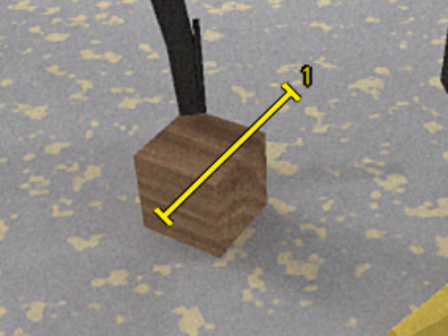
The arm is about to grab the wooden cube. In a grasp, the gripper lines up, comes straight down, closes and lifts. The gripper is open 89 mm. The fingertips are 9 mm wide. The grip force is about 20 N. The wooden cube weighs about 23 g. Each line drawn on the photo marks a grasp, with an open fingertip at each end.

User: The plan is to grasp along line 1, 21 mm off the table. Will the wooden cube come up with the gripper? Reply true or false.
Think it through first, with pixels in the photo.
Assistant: Open fingertips: (163, 216) and (291, 92)
Way in: clear.
The fingers overlap it by 13 mm from their tips.
Width at the pads: 33 mm
Once gripped, the pads press on it head-on.
Weight: about 23 g
Center of mass: (203, 180), 2 mm horizontally from the middle of where it's gripped
The pads can hold that.
Answer: true
